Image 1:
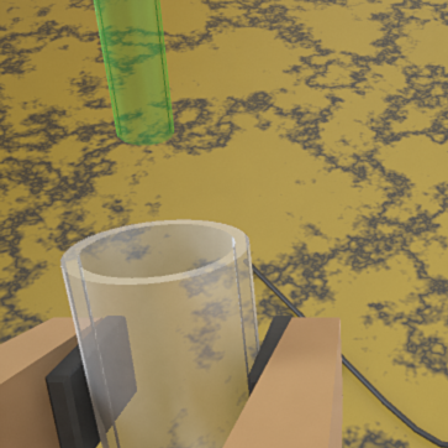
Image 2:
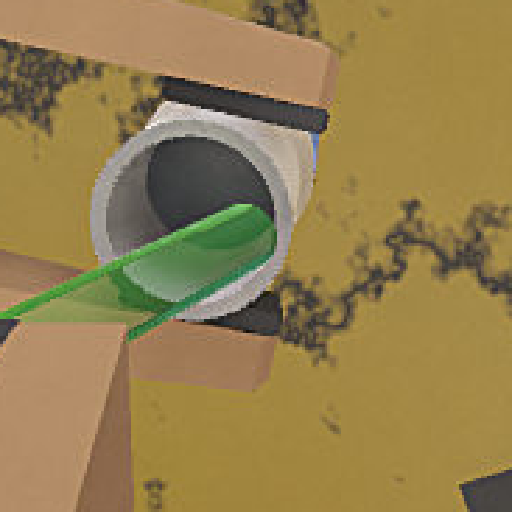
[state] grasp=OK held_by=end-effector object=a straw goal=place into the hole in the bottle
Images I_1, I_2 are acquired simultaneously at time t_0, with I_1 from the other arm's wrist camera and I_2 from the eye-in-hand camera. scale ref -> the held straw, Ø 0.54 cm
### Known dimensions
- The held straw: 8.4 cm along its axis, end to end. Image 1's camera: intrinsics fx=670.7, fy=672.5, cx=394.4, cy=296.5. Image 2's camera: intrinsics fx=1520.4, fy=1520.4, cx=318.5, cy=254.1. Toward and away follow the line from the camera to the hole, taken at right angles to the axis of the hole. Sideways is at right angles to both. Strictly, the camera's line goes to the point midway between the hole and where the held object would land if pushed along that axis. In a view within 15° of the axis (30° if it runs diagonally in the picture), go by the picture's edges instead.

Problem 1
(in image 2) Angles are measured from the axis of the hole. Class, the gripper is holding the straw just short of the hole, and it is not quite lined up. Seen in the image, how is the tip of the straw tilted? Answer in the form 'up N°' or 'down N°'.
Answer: up 3°

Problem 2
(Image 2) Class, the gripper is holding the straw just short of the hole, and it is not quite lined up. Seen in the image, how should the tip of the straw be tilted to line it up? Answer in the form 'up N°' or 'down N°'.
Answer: down 3°

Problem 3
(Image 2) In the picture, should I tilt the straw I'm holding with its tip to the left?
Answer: Yes

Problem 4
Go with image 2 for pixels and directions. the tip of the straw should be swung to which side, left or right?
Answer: left
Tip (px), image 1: (145, 131)
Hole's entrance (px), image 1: (158, 248)
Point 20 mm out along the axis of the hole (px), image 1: (124, 32)
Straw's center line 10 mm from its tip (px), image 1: (131, 31)
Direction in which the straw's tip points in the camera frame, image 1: [-0.12, 0.73, 0.67]
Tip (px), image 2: (245, 236)
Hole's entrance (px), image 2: (190, 220)
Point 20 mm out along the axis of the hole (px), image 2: (166, 258)
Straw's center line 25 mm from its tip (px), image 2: (103, 310)
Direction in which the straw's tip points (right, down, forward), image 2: [0.33, -0.20, 0.92]
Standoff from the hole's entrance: 10.5 mm
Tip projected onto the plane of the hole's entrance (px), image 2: (252, 218)
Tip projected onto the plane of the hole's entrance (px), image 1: (161, 230)

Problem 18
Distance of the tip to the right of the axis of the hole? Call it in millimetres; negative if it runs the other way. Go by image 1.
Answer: 0.5
